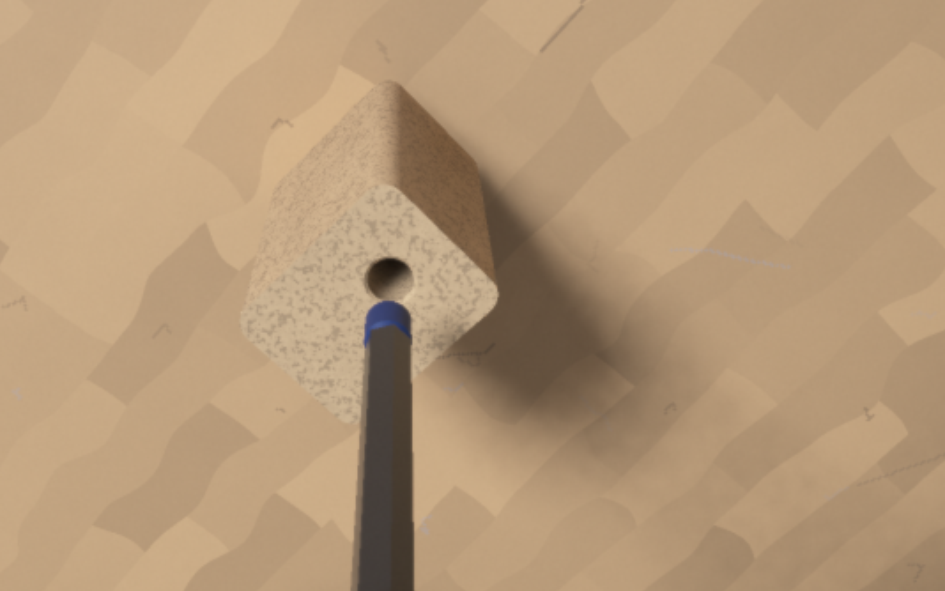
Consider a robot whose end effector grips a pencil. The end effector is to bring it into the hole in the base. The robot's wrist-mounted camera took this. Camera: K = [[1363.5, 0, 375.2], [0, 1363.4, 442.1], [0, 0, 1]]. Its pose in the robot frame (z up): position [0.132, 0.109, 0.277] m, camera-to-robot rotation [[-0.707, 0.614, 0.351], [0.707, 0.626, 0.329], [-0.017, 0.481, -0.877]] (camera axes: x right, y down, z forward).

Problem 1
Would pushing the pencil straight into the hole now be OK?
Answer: Yes. It's lined up and straight, so push it straight in.
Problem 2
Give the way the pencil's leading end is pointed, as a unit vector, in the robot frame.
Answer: [0.00, 0.00, -1.00]
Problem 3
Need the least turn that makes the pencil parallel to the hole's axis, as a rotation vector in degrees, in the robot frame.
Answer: [0, 0, 0]
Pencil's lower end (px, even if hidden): (388, 319)
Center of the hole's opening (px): (390, 281)
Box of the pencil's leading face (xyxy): [371, 304, 405, 334]
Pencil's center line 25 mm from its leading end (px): (386, 392)
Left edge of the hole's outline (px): (367, 280)
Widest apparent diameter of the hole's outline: 47 px
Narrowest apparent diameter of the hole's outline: 43 px
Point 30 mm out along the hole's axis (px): (388, 359)
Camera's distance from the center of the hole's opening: 22.6 cm
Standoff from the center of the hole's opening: 15.7 mm
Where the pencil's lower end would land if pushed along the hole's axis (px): (389, 281)
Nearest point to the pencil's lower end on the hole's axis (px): (389, 319)
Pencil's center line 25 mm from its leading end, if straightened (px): (386, 391)
